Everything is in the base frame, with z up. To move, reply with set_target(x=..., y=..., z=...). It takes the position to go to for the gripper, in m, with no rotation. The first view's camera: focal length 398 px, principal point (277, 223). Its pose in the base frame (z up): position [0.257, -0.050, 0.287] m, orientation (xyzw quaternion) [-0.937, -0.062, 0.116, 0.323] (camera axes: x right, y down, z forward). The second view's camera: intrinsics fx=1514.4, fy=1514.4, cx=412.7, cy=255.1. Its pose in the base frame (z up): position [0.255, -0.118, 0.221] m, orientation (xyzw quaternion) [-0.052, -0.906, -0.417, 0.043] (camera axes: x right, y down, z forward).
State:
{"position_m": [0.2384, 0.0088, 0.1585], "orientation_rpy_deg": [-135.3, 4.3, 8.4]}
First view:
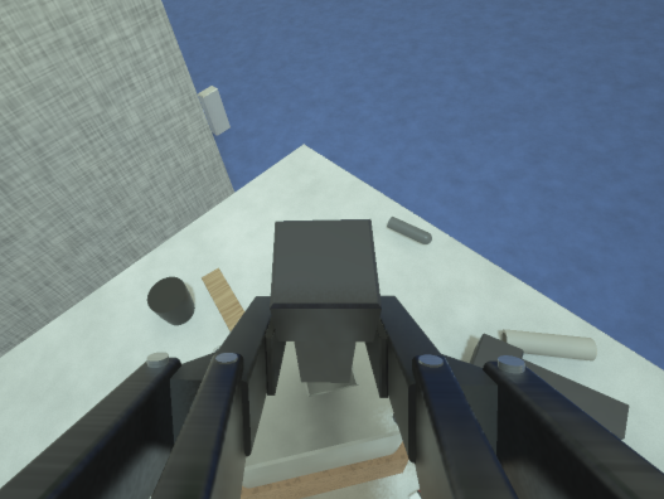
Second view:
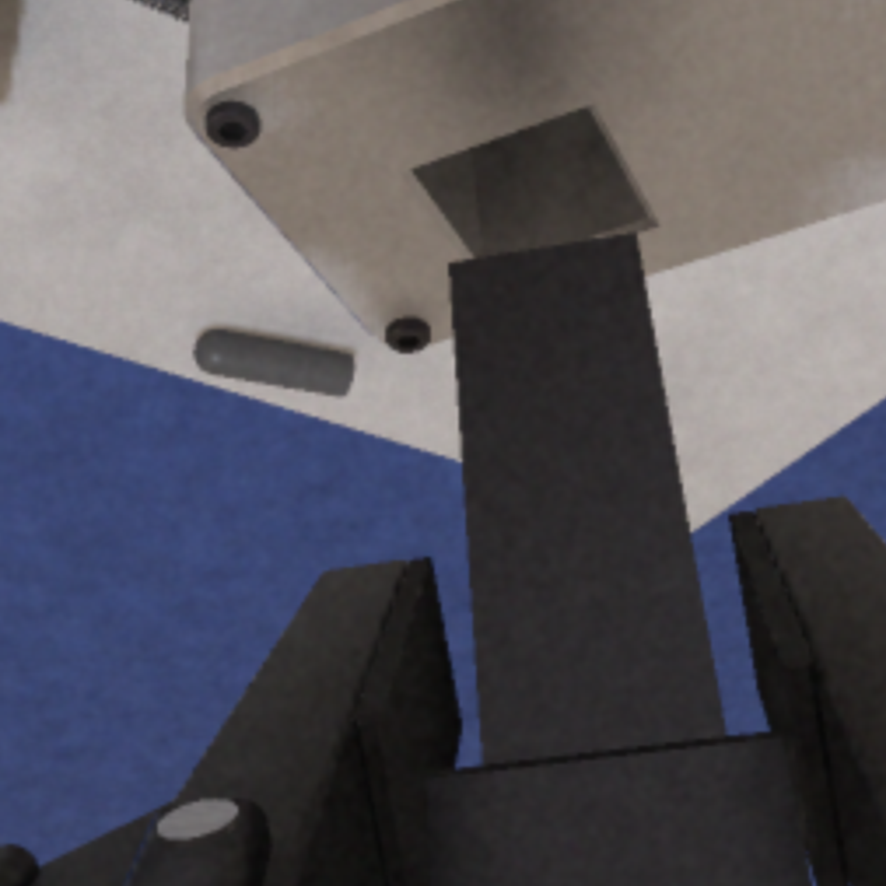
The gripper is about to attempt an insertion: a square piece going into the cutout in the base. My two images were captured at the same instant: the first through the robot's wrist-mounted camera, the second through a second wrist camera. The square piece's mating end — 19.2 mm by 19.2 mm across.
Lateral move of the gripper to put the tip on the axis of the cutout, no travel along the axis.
set_target(x=0.2387, y=0.0128, z=0.1584)

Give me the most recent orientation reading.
[-135.3, 4.3, 8.4]

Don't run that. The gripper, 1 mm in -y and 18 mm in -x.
set_target(x=0.2204, y=0.0078, z=0.1585)
